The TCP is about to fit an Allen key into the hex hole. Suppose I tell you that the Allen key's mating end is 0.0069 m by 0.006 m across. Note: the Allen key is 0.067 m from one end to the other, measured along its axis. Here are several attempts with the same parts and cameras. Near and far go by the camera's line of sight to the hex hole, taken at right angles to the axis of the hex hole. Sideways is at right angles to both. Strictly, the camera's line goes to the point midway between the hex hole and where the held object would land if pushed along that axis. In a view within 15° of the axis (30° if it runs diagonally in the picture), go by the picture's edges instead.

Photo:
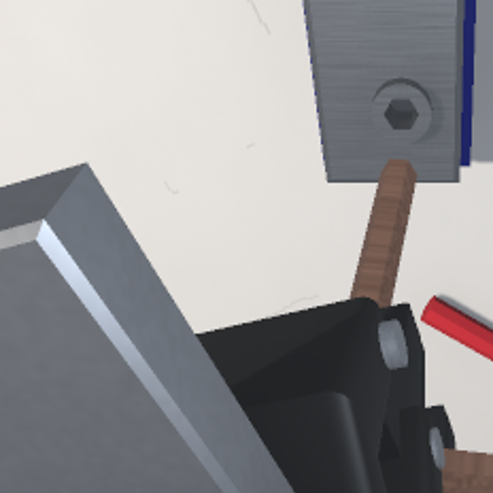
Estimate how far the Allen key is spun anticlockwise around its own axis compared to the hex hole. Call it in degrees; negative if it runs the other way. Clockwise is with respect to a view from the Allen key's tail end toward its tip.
-2
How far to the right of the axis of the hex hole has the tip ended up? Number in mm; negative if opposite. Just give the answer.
1.0
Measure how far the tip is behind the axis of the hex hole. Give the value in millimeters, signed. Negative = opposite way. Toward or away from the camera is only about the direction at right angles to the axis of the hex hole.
1.6
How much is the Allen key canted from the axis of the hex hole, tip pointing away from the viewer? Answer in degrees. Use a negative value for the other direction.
-8

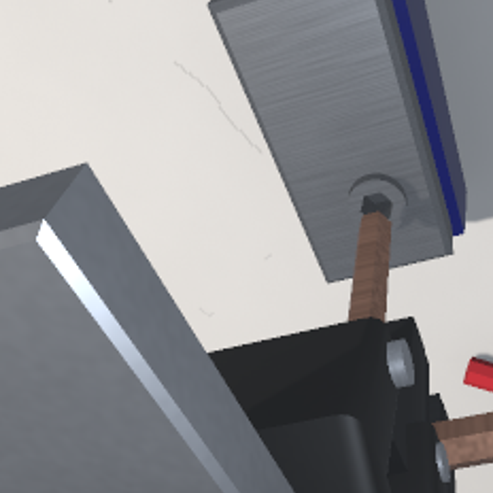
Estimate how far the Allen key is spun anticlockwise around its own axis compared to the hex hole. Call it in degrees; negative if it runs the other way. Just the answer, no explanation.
0
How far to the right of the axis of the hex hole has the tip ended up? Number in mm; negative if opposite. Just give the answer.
0.0
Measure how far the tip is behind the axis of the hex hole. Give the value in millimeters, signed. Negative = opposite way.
0.0
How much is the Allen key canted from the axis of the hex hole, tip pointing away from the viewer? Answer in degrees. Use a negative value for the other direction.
0

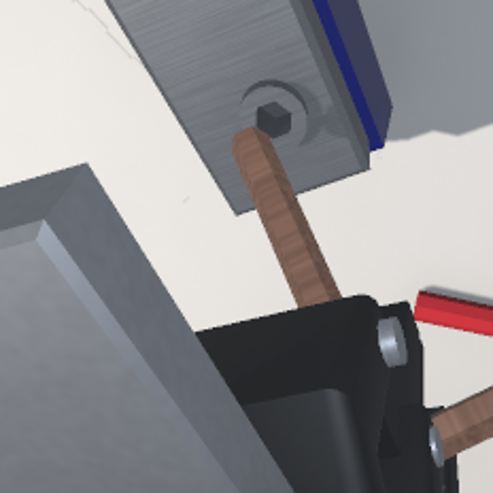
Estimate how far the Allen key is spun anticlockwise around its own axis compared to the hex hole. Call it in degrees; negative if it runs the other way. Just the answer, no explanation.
-3
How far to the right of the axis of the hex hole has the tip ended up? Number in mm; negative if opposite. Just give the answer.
-3.6
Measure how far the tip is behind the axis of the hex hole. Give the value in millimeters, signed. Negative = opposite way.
-0.3
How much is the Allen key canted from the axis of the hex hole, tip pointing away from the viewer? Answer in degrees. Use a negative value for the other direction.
-11

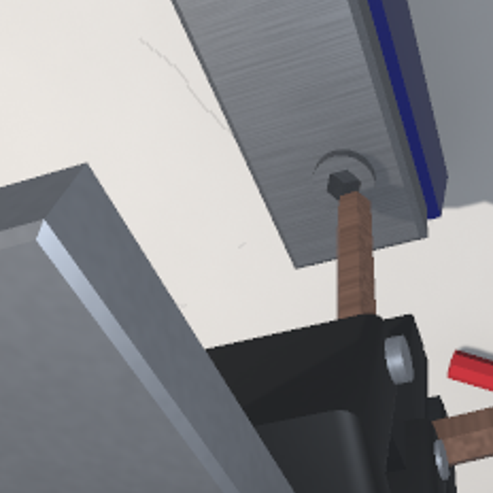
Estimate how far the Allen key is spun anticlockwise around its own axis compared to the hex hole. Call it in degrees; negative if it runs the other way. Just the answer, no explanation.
1
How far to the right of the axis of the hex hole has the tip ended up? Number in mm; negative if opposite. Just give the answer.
2.5
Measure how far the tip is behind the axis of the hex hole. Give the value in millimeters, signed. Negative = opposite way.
2.3
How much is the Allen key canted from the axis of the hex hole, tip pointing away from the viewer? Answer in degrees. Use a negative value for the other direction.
-3

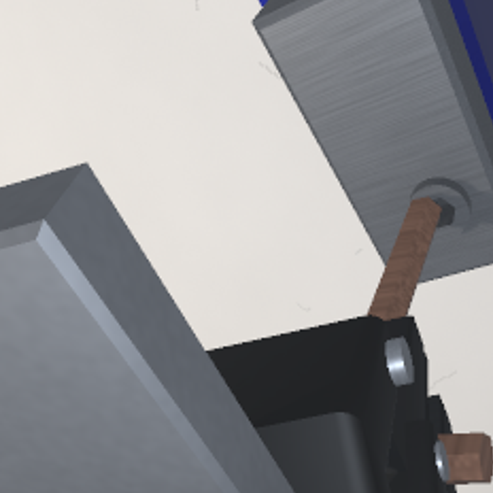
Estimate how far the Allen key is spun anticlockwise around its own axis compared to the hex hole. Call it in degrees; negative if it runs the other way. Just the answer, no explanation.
-5
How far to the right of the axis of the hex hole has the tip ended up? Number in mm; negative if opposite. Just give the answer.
-2.6
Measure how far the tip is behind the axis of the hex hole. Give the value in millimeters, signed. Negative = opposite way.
-0.6
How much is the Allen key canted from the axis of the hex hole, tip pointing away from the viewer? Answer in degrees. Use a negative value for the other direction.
-1

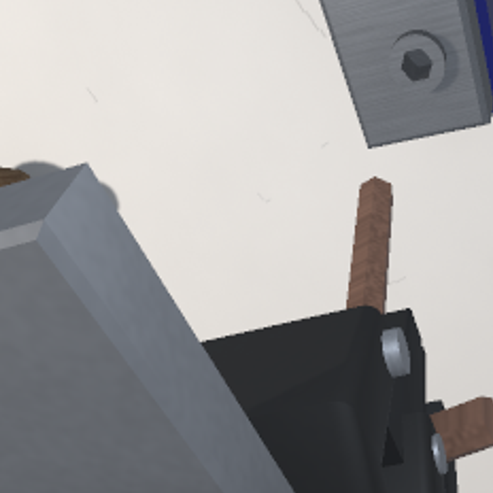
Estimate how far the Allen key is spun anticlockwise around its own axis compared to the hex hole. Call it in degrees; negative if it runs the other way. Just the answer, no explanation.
17
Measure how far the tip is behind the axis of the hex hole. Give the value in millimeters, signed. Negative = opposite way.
10.3
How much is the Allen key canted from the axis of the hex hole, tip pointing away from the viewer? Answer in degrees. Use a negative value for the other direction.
-4

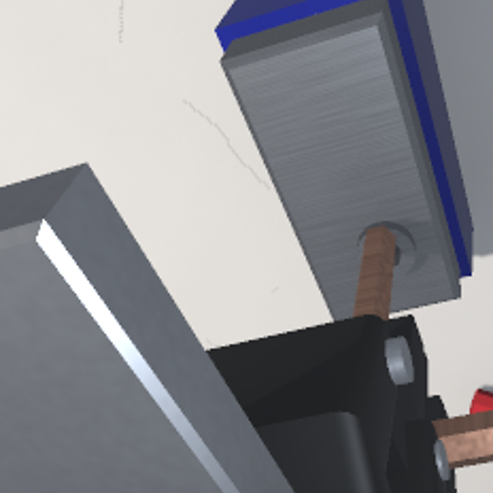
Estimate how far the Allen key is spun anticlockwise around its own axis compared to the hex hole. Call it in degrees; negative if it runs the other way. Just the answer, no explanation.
0
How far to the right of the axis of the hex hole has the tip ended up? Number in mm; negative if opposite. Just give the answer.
-1.5
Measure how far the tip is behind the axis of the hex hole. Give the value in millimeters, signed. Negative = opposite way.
-4.1
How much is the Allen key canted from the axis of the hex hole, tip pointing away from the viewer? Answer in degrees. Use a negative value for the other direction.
2

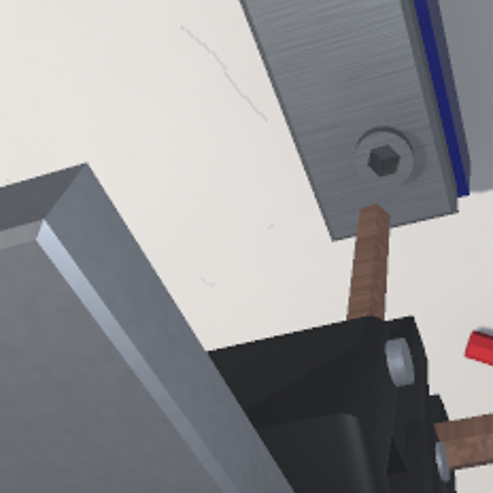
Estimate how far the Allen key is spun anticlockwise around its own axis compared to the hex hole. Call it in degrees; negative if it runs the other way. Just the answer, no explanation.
1
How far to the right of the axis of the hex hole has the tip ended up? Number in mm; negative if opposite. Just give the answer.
-0.8
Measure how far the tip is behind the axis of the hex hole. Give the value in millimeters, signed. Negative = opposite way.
5.2
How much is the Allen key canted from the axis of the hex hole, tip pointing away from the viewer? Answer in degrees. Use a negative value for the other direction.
-2
